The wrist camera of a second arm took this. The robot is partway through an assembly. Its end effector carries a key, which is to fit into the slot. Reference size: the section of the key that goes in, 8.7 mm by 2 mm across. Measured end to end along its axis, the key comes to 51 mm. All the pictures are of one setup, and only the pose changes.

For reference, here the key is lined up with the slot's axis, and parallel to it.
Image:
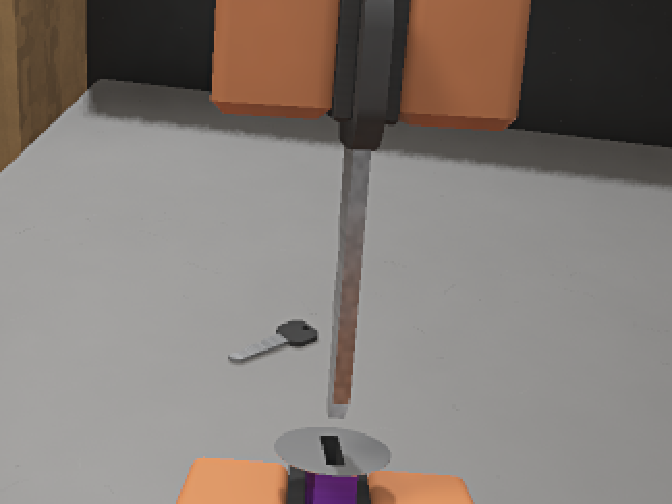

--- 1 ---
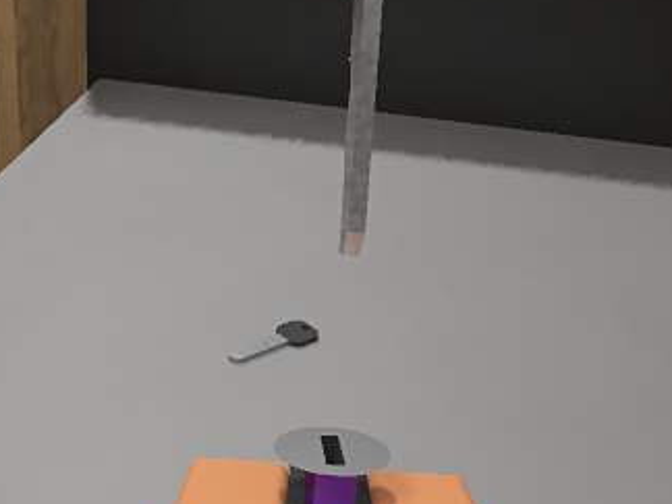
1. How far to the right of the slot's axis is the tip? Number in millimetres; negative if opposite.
0.0

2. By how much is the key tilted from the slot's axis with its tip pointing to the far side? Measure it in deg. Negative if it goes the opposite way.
-6.3

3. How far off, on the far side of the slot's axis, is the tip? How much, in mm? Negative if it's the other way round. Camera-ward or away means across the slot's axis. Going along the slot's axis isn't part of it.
0.0

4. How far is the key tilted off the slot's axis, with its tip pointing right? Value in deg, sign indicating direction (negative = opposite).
0.6

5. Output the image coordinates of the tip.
(349, 254)

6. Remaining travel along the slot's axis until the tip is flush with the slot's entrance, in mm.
25.1 mm

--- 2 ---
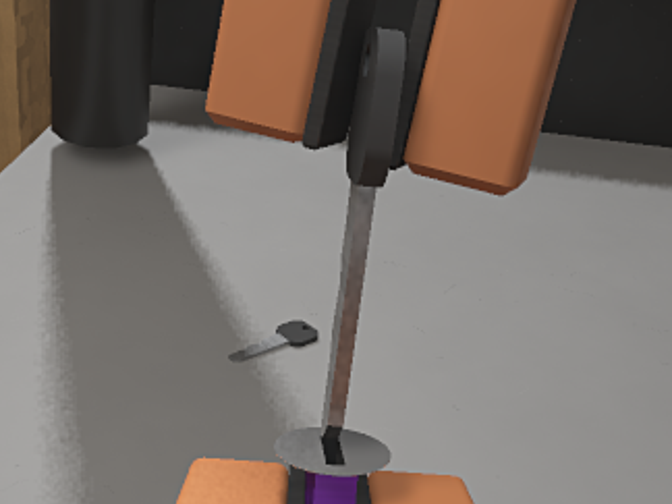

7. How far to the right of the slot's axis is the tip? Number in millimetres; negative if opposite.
-0.6

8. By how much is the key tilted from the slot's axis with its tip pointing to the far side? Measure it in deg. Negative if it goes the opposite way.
-0.3

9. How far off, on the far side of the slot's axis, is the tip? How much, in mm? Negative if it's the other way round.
4.4

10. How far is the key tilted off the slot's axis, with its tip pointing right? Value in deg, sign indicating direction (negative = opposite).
-2.8

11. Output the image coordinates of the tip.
(329, 434)

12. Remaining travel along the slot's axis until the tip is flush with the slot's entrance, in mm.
0.2 mm

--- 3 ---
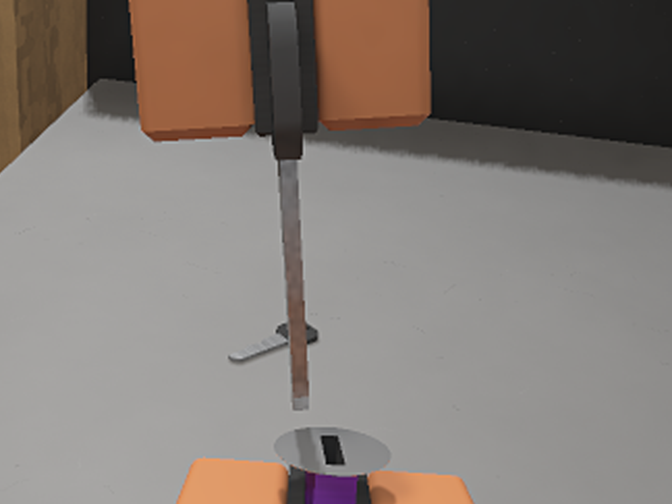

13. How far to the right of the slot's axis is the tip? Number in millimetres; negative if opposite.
-4.5

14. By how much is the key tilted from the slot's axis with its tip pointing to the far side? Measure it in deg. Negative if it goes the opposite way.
2.0

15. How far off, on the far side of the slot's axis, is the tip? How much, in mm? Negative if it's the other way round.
6.7

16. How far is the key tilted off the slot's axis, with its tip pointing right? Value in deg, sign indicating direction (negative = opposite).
6.8

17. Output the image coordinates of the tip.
(300, 406)

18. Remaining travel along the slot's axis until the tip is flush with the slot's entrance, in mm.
2.8 mm

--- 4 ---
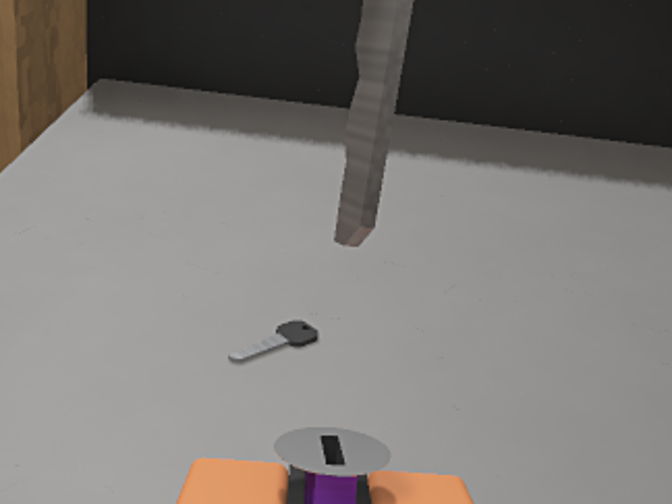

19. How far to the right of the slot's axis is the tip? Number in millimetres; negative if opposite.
-0.4

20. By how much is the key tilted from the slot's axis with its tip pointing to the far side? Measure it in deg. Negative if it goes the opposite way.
-0.7

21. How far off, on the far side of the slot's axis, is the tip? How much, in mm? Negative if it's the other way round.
2.7

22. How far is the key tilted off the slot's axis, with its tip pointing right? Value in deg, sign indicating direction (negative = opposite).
-4.5

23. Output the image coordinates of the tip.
(346, 243)

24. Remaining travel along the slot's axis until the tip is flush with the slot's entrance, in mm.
25.9 mm

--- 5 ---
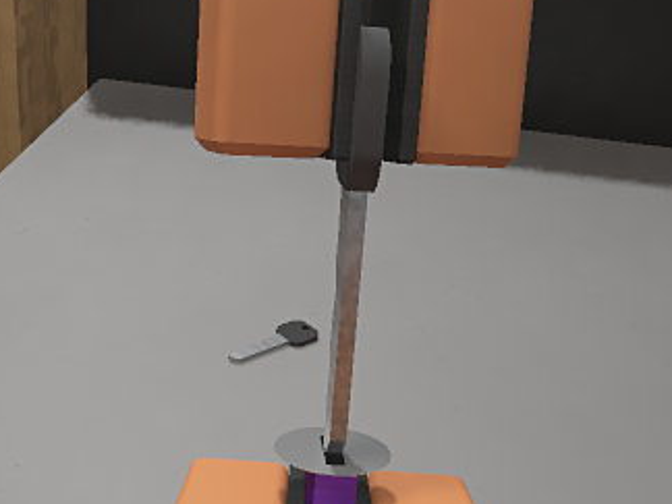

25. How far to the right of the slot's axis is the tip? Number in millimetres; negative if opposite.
0.0

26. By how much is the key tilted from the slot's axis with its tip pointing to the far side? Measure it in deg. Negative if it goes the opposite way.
0.2

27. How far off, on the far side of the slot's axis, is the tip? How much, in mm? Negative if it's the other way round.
0.0

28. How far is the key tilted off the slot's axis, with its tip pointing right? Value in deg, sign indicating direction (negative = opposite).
0.0

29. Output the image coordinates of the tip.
(332, 449)

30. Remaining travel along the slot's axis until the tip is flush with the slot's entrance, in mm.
0.2 mm

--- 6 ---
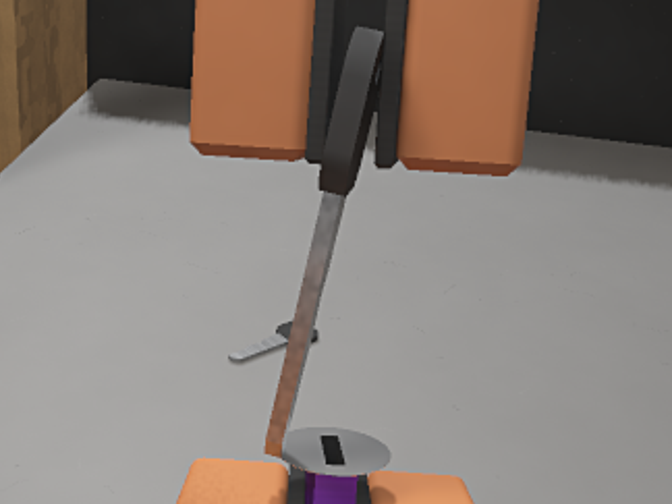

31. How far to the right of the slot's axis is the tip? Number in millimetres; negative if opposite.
-7.1

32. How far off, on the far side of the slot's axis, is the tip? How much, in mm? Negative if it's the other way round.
-2.8

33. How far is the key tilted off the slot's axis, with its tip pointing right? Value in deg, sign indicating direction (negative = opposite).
-8.8

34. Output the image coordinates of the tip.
(274, 451)

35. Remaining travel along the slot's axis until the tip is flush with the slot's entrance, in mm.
0.3 mm

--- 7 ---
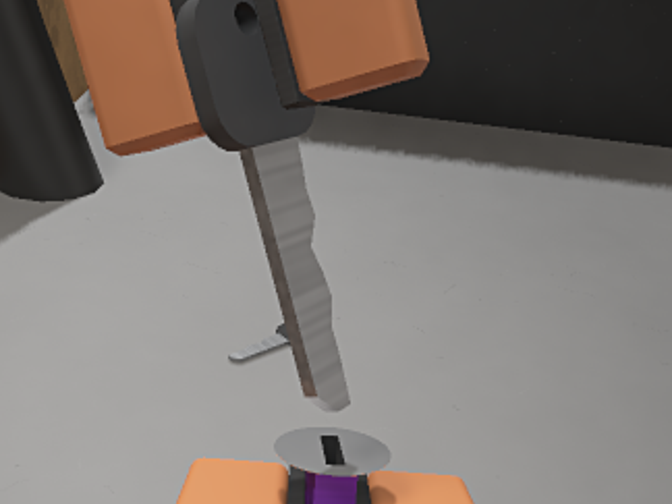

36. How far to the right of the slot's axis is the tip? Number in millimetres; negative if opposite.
0.3

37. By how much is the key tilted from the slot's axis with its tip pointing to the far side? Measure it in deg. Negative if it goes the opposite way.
-4.4

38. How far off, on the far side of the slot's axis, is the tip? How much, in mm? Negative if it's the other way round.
-1.4

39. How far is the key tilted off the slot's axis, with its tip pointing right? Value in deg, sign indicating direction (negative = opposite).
18.9

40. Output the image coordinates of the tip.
(338, 407)

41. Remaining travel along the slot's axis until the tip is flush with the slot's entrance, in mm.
6.2 mm
